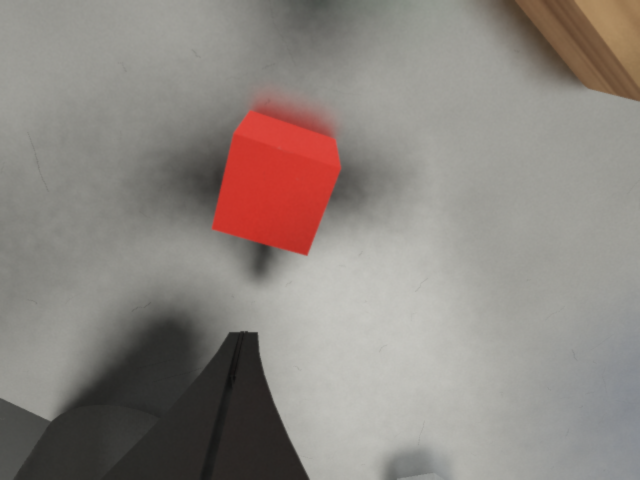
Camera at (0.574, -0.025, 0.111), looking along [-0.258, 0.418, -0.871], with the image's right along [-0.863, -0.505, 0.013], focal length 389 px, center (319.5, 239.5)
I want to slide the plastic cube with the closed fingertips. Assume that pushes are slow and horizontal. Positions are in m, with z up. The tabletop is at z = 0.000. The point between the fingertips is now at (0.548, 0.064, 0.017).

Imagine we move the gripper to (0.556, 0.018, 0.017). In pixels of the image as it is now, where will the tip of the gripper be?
(289, 215)

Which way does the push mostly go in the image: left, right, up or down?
up

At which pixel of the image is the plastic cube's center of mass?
(277, 181)

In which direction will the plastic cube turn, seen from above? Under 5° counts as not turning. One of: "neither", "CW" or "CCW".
CCW

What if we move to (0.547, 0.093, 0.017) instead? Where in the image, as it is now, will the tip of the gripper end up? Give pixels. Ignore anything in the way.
(213, 393)

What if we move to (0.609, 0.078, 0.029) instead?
(10, 321)

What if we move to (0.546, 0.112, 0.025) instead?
(190, 442)
